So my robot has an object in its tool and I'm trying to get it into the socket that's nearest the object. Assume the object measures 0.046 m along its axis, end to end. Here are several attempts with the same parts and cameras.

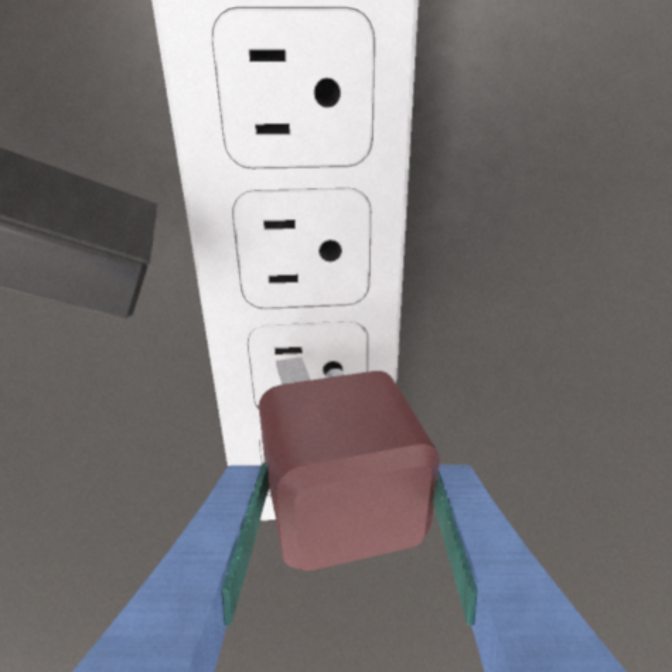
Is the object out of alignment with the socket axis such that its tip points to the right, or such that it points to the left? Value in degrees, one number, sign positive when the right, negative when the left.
-10
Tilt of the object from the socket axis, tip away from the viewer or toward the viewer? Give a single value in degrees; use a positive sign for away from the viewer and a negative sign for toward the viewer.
-1
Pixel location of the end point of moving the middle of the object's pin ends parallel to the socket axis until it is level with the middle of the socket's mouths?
(309, 365)

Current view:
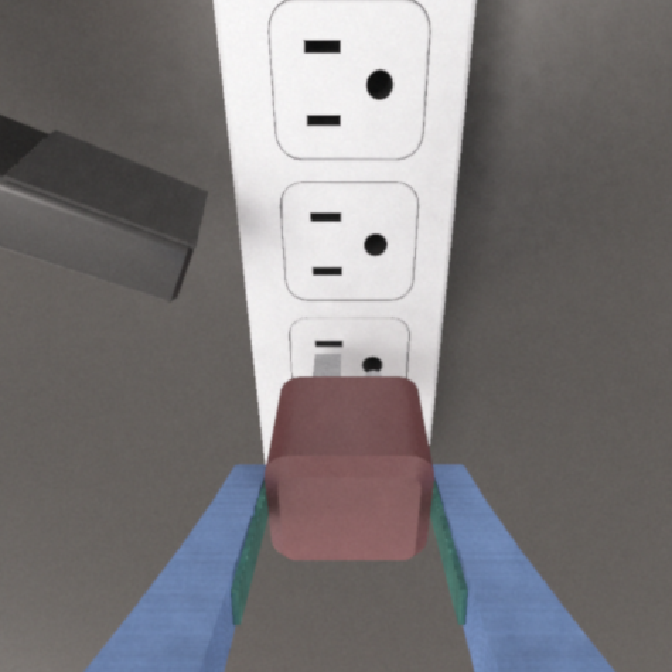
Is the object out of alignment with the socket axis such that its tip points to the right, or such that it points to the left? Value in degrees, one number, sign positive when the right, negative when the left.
0
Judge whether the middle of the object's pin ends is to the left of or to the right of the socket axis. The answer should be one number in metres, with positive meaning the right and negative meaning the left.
0.0000
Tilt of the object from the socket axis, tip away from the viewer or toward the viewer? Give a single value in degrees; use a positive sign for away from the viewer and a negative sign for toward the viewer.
0
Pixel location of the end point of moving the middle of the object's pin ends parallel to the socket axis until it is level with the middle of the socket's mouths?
(349, 365)

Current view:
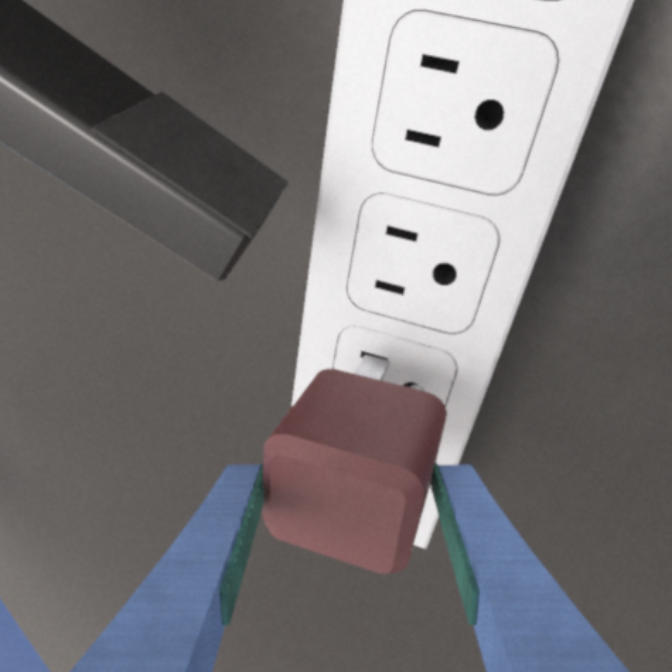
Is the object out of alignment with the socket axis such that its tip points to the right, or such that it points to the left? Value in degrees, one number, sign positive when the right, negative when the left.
3
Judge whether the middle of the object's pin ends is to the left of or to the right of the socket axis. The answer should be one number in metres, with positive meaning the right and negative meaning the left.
0.0014
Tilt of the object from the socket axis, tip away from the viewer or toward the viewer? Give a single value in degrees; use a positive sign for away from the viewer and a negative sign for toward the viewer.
1
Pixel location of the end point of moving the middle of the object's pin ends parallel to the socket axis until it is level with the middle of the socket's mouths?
(395, 382)
